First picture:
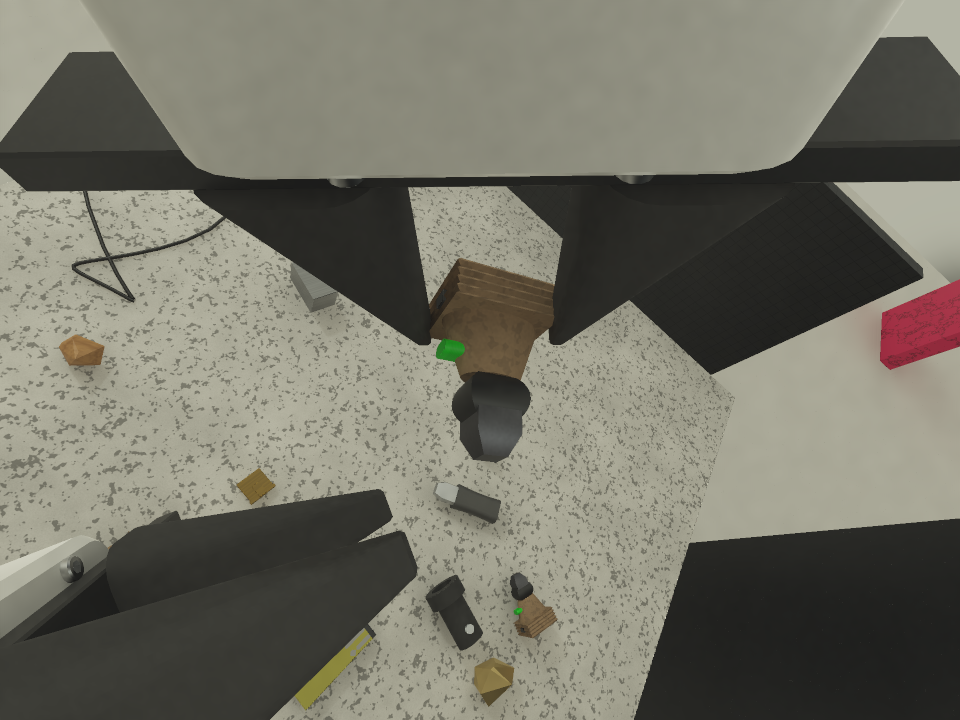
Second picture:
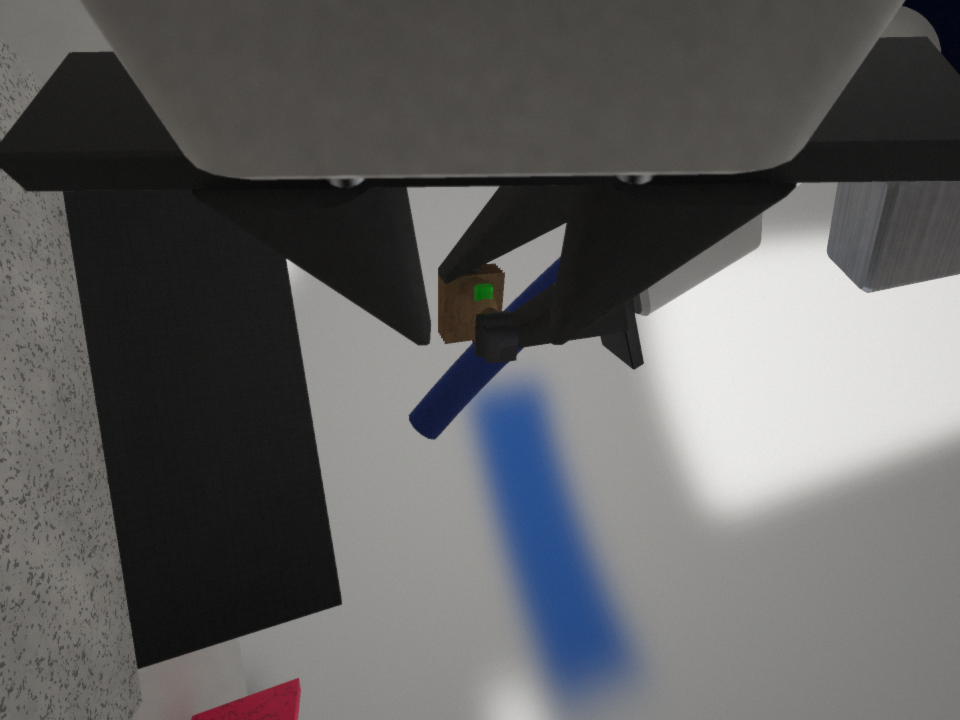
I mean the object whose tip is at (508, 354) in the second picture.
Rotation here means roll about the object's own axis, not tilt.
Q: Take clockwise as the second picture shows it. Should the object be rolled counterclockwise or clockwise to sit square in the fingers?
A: Counterclockwise
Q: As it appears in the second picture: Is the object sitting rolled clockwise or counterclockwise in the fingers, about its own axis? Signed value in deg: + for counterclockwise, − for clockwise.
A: -25.1
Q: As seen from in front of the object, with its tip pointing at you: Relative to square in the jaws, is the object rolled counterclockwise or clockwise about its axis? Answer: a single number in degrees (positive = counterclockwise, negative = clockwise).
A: -25.1
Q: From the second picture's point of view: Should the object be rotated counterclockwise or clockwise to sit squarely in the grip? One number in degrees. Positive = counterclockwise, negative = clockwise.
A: +25.1
